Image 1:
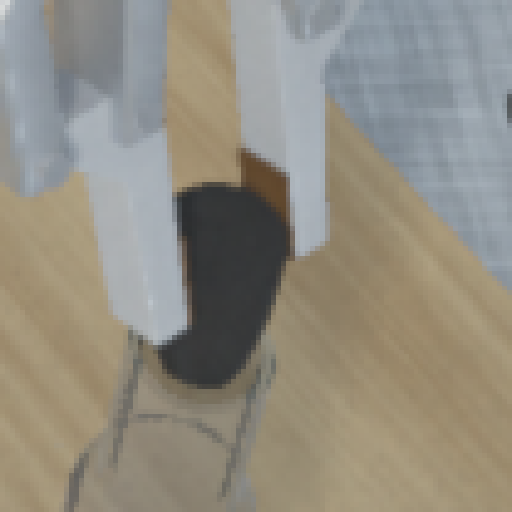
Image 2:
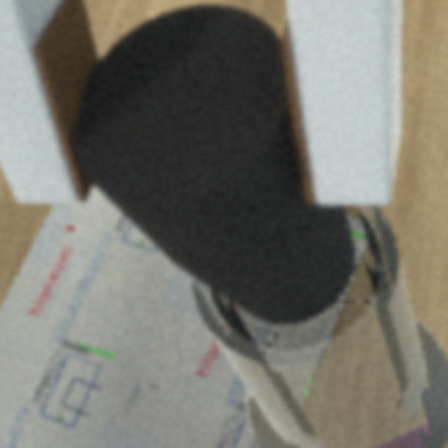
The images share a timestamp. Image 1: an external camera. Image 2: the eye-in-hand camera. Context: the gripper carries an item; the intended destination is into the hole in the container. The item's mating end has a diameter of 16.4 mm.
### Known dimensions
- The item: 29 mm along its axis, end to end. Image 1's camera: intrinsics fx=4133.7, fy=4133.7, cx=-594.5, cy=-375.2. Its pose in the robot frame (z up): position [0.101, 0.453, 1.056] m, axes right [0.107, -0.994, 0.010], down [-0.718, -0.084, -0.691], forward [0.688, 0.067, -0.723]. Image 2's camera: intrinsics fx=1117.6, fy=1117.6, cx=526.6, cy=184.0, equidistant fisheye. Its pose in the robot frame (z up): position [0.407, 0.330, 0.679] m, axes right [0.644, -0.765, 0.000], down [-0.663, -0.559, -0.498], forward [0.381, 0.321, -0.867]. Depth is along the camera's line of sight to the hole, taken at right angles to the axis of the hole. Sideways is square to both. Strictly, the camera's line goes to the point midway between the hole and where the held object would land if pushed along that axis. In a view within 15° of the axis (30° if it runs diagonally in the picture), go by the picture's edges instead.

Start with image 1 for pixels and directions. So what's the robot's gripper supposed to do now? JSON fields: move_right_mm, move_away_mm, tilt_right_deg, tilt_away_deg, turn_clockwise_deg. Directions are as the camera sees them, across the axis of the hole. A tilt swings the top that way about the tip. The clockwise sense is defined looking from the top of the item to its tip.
{"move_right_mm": 0.0, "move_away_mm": 0.1, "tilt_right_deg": 2, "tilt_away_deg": 6, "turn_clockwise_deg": 0}
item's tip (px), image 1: [202, 347]
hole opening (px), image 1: [201, 350]
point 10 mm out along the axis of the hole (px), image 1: [212, 308]
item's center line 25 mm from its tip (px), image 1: [218, 253]
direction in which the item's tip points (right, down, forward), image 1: [0.06, 0.63, 0.78]
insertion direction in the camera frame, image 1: [-0.01, 0.69, 0.72]
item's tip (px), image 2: [291, 262]
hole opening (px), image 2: [293, 266]
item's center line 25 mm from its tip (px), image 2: [195, 125]
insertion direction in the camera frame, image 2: [0.00, 0.50, 0.87]
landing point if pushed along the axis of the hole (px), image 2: [293, 266]
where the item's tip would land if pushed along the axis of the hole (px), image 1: [201, 351]
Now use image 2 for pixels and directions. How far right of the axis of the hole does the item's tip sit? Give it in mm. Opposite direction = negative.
-0.1
